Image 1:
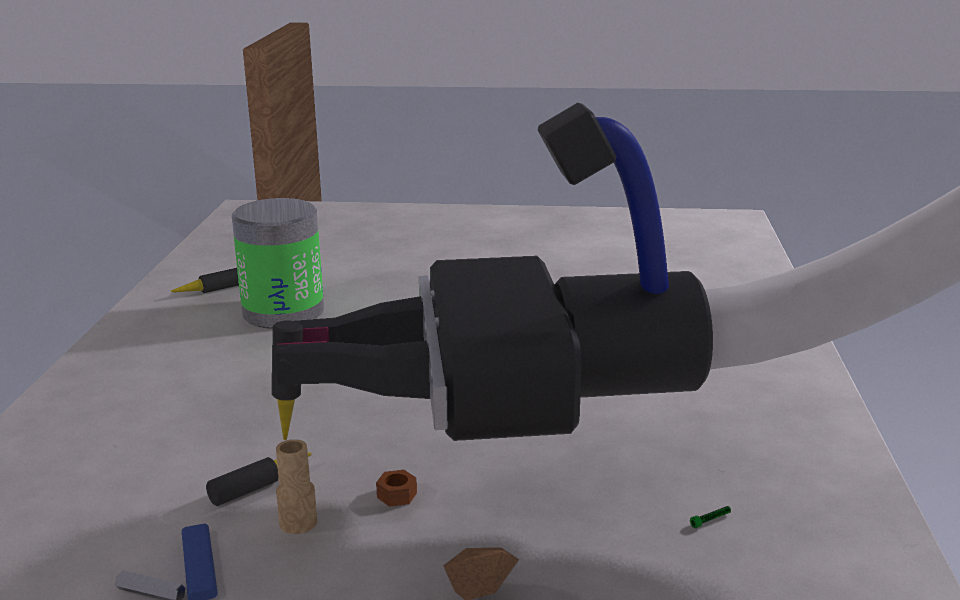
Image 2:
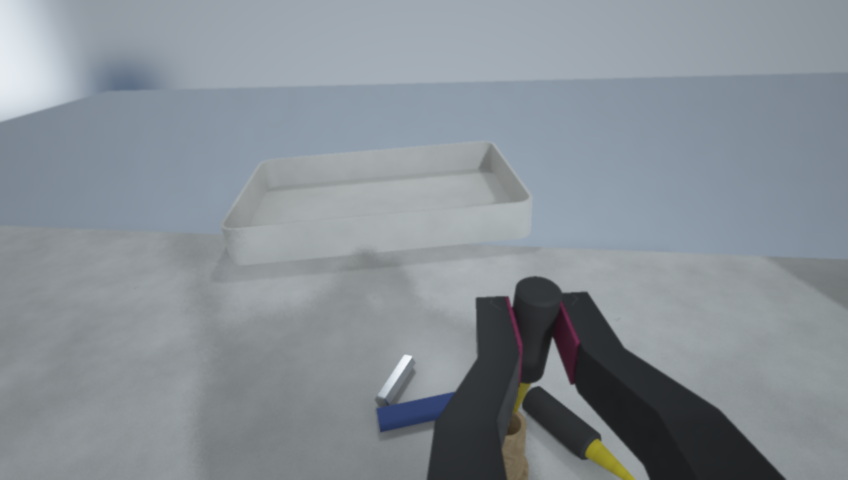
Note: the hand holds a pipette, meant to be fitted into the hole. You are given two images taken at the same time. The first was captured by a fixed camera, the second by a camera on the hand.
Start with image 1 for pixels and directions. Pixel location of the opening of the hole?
(291, 447)
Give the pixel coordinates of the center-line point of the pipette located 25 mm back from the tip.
(286, 394)
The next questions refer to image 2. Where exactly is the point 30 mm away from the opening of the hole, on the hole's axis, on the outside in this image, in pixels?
(507, 365)
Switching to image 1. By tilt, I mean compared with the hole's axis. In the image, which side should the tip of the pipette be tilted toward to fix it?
Right
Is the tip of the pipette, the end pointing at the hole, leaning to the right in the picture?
No
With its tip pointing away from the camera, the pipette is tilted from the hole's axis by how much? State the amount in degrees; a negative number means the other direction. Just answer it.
-4
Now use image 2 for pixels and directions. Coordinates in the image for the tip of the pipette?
(514, 410)
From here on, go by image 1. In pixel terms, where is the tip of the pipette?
(285, 439)
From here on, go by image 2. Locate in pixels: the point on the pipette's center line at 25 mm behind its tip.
(523, 367)
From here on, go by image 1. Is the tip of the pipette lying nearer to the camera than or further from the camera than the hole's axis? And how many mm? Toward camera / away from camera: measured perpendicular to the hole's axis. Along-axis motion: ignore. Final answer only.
4.2 mm further
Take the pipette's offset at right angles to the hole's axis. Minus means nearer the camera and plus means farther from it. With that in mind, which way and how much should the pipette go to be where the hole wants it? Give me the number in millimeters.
-4.2 mm
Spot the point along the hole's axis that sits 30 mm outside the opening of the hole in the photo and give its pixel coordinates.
(286, 395)
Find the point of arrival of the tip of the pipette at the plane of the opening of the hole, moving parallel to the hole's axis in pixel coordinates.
(285, 443)
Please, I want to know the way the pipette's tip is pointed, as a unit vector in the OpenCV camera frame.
[-0.08, 0.95, 0.31]
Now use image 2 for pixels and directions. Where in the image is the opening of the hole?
(505, 422)
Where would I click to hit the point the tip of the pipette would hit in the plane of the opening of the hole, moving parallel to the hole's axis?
(514, 415)
